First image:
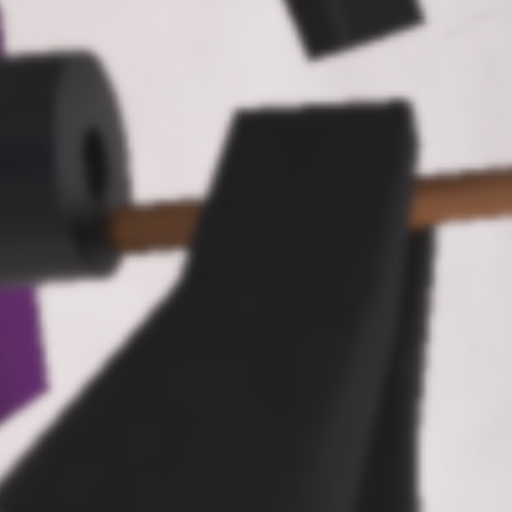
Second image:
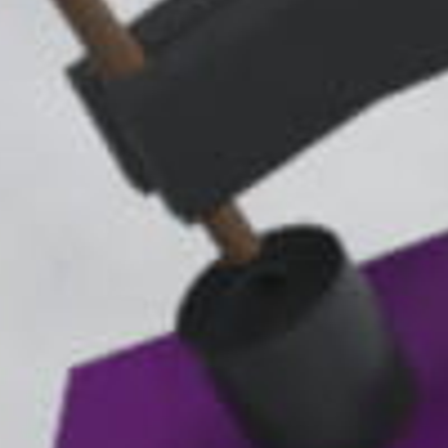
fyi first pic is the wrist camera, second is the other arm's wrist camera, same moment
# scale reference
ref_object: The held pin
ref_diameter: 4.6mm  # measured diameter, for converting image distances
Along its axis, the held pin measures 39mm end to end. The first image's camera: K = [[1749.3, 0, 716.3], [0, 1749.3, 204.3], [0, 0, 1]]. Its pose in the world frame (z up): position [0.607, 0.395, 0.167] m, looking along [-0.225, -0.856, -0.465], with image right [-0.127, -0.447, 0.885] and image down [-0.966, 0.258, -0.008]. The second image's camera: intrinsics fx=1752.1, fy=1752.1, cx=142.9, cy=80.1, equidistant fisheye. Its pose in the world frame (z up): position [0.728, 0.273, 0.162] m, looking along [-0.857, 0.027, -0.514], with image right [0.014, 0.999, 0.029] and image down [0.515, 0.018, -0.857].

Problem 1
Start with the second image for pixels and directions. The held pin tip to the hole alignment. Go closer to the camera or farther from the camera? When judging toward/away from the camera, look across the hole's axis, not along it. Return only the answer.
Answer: Closer

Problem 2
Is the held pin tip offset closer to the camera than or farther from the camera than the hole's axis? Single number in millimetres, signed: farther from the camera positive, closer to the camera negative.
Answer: 6.3

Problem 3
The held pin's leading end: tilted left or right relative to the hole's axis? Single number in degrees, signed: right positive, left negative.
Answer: 2

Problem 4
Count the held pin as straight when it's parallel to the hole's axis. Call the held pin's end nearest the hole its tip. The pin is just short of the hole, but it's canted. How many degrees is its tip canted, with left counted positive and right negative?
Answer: -2°
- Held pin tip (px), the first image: (113, 231)
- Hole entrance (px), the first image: (96, 164)
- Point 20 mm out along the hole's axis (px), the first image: (331, 145)
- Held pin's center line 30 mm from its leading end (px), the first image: (459, 196)
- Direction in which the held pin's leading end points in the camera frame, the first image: [-0.99, 0.10, -0.06]
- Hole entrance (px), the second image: (258, 286)
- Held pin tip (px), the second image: (246, 255)
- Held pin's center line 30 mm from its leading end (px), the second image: (104, 40)
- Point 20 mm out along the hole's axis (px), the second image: (169, 140)
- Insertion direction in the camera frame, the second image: [0.47, 0.78, 0.41]
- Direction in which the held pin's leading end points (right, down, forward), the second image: [0.50, 0.76, 0.42]
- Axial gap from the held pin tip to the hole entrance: 0.2 mm
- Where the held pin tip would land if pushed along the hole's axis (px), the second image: (246, 257)
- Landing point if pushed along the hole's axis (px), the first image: (111, 231)

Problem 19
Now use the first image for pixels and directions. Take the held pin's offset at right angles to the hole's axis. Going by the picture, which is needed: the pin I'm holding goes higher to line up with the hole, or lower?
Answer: higher
